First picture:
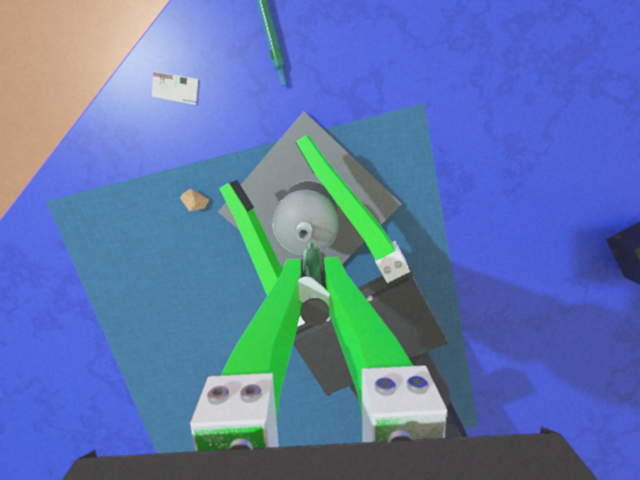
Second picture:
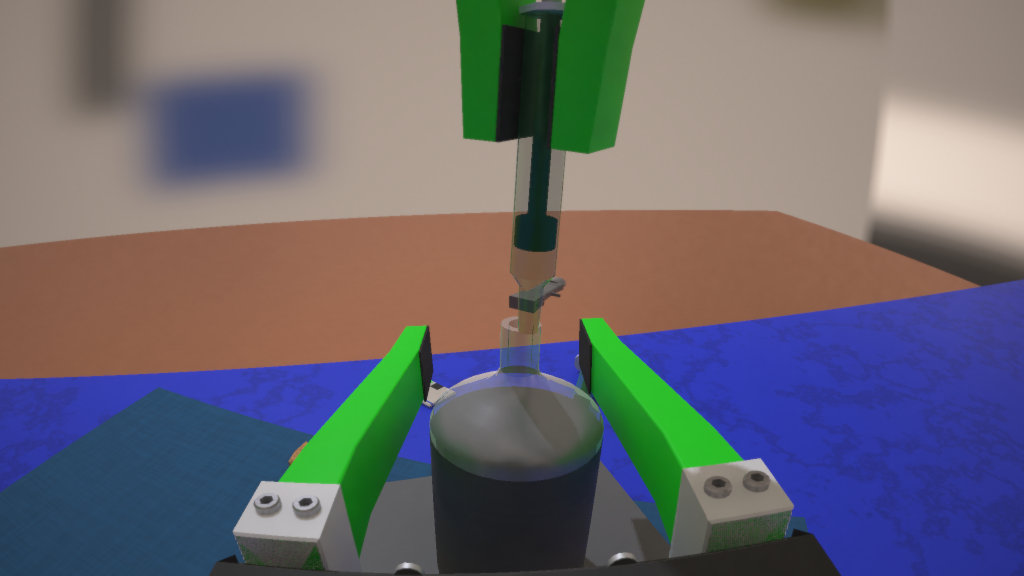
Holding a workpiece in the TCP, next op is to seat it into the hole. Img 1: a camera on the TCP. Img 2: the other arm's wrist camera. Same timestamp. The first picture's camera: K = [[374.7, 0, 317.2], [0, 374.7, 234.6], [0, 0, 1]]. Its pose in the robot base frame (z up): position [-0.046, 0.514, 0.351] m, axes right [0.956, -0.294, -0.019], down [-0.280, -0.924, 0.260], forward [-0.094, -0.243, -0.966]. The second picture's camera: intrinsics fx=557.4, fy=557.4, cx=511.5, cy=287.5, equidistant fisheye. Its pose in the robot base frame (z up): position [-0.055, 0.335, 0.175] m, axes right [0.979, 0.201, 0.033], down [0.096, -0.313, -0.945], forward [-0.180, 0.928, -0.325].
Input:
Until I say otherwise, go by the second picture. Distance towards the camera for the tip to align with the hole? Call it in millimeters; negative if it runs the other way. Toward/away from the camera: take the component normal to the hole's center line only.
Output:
-9

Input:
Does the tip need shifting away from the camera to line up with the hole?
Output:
Yes

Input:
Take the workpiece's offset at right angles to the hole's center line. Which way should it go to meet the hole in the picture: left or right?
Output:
Left

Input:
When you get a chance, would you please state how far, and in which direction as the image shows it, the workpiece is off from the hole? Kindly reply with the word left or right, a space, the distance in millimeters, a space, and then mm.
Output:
right 2 mm

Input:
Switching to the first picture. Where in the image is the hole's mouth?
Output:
[303, 234]

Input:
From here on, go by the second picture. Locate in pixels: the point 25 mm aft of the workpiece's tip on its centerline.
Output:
[536, 225]

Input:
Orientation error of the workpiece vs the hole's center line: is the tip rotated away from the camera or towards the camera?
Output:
Away

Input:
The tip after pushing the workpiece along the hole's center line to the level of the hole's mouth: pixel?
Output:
[527, 338]

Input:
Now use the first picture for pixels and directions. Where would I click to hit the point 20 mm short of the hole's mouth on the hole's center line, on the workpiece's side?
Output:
[301, 242]

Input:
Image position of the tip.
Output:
[311, 245]

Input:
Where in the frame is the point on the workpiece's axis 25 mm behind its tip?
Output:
[312, 259]

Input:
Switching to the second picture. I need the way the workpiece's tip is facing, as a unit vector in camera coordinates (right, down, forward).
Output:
[-0.06, 0.93, 0.37]

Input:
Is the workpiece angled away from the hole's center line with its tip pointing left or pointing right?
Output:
Left

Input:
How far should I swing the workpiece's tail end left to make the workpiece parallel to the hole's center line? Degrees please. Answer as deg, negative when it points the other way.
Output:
2

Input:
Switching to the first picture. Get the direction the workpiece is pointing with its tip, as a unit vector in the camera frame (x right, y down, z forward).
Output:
[-0.03, -0.29, 0.96]

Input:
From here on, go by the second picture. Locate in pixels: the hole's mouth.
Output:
[521, 323]

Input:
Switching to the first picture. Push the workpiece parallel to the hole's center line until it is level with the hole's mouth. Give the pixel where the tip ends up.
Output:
[312, 244]

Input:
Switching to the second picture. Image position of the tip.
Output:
[528, 330]

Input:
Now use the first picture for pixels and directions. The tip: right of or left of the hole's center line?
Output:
Right

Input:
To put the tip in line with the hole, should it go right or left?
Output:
Left
